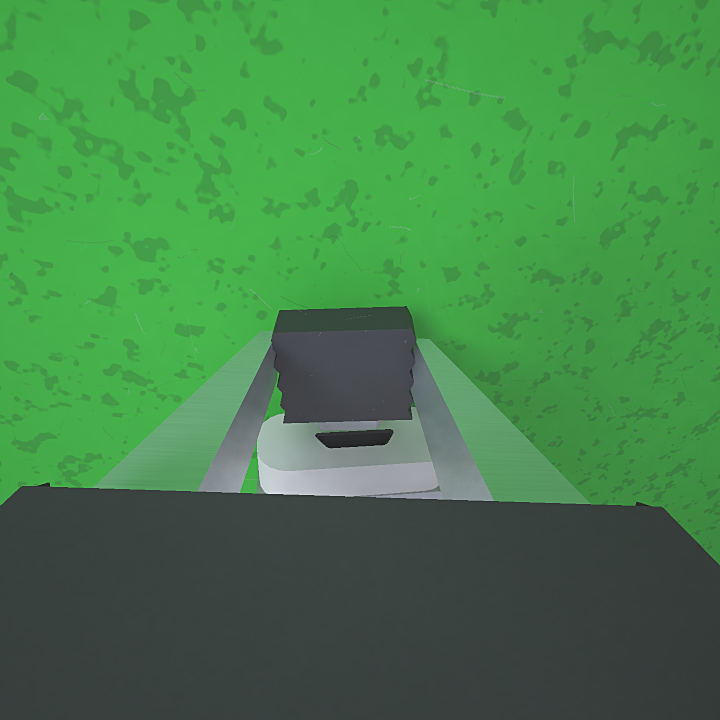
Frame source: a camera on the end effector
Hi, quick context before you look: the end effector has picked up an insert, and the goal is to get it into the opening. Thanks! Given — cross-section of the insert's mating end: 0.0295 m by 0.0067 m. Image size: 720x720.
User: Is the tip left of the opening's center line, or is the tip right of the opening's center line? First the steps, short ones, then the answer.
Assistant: Tip at [348, 424], opening at [355, 438]
Gap along the axis ≈ 7.4 mm
Pushed straight in, it lands at [347, 437]
Its miss has a component of 8.1 px left
Scale that way ≈ 2.54 px/mm
Offset = 8.1 / 2.54 = 3.2 mm
Answer: left
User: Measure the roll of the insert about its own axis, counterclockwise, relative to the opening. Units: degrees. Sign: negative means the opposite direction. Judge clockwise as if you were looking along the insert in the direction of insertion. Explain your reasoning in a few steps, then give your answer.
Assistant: Across its tip, its midline runs from [313, 425] to [384, 422]
Matched to the opening, that would run from [313, 428] to [383, 419]
So it's rolled about 8° clockwise
Answer: -8
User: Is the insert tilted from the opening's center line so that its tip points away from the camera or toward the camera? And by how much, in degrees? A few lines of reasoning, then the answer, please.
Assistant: Tip at [348, 424]
30 mm back along its center line: [345, 361]
If it were straight, that would be at [353, 360]
The difference has a component of 1.1 px toward the camera
At about 1.66 px/mm, that's 1.1 / 1.66 = 0.7 mm
Its rear end leans asin(0.7 / 30) = 1° that way, so its tip points away from the camera
Answer: away, 1°
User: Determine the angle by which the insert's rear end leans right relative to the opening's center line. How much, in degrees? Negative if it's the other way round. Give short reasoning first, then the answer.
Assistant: Tip at [348, 424]
30 mm back along its center line: [345, 361]
If it were straight, that would be at [353, 360]
The difference has a component of 8.2 px left
At about 2.88 px/mm, that's 8.2 / 2.88 = 2.8 mm
Its rear end leans asin(2.8 / 30) = 5° that way, so its tip points right
Answer: -5
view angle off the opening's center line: 46°
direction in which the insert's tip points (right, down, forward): [0.03, 0.81, 0.59]
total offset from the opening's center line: 3.2 mm
